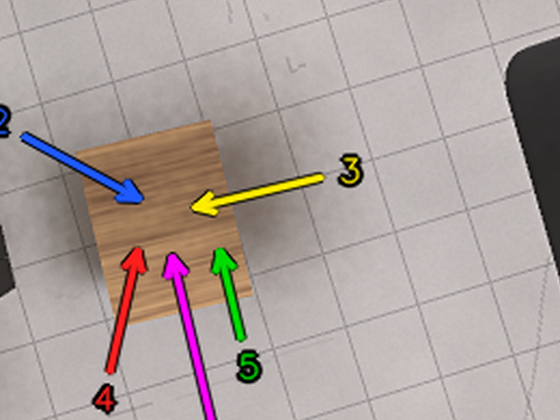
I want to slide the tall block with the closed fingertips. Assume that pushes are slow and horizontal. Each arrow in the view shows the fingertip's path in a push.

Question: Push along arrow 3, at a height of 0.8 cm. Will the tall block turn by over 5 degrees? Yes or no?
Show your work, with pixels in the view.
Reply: The push goes from [320, 177] to [195, 207].
In the view, it goes mostly left.
The center of mass is at [163, 217].
The push's line passes through the center of mass.
Pushing left, through the center of mass, slides it with almost no turn.
Answer: No
